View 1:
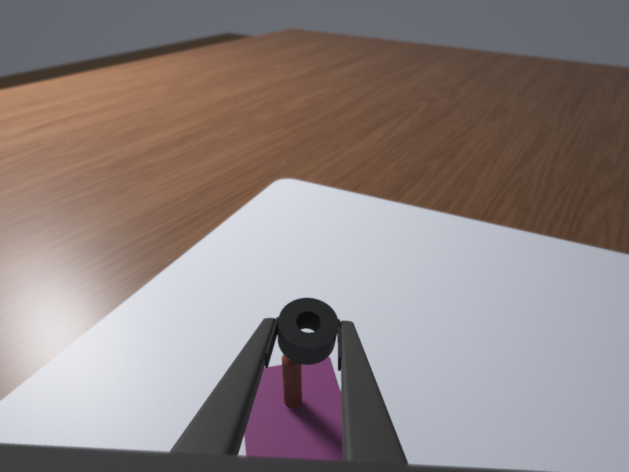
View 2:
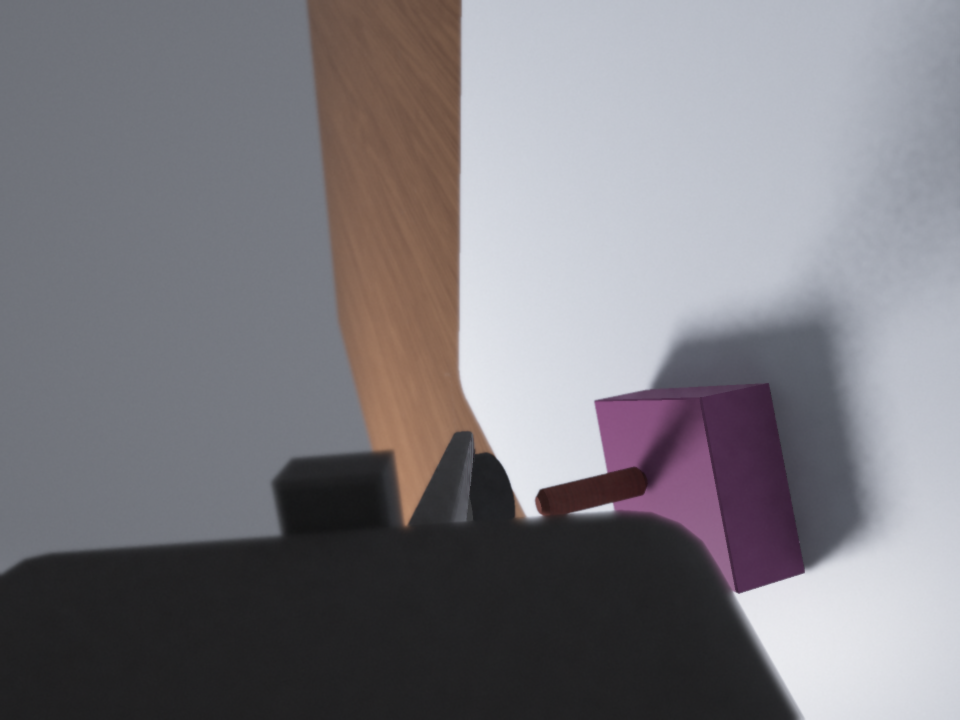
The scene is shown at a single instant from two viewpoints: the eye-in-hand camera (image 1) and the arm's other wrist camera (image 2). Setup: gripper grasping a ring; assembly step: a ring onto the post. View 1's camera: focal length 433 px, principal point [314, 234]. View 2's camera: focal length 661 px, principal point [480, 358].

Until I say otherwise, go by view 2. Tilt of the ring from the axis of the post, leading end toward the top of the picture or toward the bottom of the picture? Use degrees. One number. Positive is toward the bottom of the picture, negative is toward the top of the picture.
0
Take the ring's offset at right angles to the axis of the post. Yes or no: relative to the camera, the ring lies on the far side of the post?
No
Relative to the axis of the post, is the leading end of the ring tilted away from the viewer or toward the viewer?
Away
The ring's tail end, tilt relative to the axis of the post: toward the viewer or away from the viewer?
Toward
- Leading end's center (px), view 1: [306, 338]
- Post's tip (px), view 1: [291, 355]
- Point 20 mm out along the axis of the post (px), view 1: [289, 318]
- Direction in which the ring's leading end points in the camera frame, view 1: [-0.08, 0.72, 0.69]
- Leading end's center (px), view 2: [493, 496]
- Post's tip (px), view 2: [538, 505]
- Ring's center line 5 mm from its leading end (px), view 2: [475, 500]
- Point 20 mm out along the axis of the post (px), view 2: [461, 524]
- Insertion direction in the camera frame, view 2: [0.95, -0.16, 0.27]
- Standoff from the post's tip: 11.8 mm
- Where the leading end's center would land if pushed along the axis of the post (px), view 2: [539, 485]
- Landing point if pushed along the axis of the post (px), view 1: [306, 360]
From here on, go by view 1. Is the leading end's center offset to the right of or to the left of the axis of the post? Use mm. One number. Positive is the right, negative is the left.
5.9
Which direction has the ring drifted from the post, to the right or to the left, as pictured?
It has drifted to the right.
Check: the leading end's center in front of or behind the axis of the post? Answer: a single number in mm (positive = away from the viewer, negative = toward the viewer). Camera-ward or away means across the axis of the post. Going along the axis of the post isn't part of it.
-2.6
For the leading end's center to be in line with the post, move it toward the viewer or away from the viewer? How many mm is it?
2.6 mm away
